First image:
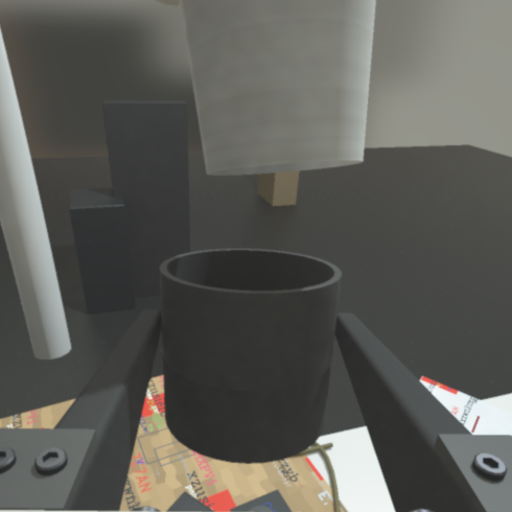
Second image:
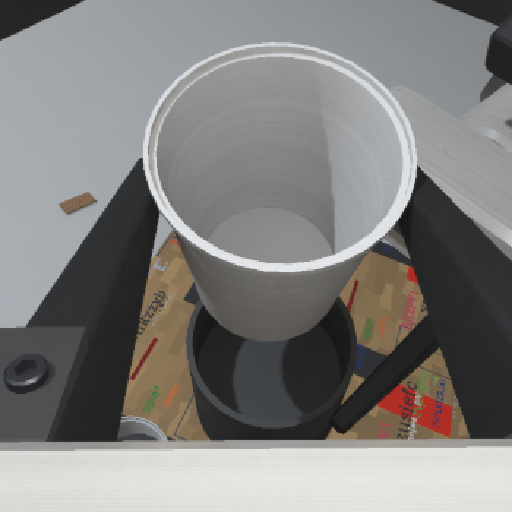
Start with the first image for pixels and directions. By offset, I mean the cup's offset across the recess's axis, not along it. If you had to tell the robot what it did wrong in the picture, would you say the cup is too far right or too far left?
I'd say it's too far right.
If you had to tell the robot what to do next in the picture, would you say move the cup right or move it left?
I'd say move it left.
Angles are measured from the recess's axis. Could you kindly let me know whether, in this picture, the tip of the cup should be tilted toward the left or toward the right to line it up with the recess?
The tip should be tilted toward the left.
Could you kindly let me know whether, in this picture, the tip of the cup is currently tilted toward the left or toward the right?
The tip is tilted toward the right.
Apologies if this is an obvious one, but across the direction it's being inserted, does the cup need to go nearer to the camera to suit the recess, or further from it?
further
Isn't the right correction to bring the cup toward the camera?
No
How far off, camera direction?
3.8 mm too close to the camera.
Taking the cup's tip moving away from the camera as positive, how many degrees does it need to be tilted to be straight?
4°
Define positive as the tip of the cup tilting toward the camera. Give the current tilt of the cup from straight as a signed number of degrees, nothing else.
4
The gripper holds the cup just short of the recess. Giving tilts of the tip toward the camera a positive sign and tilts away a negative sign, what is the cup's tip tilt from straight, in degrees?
+4°
